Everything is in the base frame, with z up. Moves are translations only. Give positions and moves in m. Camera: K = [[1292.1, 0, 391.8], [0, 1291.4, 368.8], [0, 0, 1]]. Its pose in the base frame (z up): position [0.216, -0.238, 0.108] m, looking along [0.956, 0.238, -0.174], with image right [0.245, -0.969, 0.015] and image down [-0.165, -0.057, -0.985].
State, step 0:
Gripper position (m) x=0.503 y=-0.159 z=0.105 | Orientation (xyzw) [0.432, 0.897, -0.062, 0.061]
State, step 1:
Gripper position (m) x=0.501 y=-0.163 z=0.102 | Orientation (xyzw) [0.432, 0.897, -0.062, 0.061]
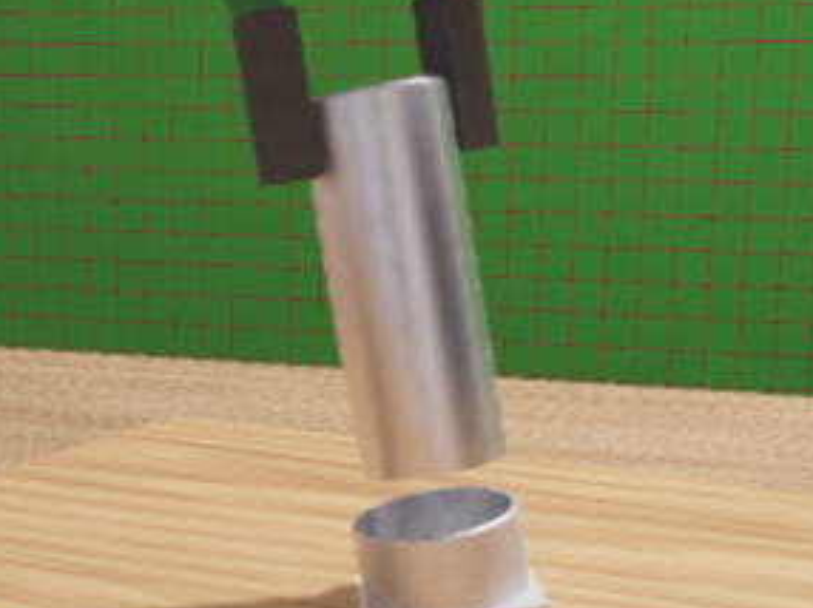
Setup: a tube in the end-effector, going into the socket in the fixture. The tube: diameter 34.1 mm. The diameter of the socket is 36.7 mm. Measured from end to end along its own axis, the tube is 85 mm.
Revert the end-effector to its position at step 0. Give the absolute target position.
x=0.503 y=-0.159 z=0.105
